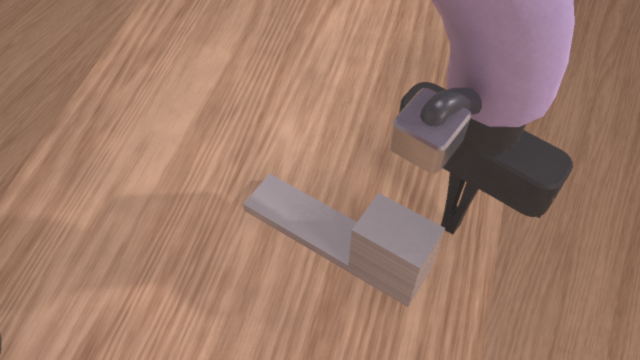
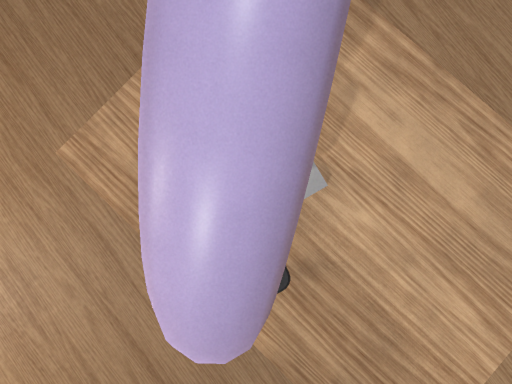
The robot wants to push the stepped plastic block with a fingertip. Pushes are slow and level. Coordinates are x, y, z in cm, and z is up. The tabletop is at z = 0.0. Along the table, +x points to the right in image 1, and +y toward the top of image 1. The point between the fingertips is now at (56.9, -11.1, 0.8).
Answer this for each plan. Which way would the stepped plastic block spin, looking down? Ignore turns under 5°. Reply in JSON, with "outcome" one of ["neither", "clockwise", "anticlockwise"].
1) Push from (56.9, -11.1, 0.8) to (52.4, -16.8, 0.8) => {"outcome": "clockwise"}
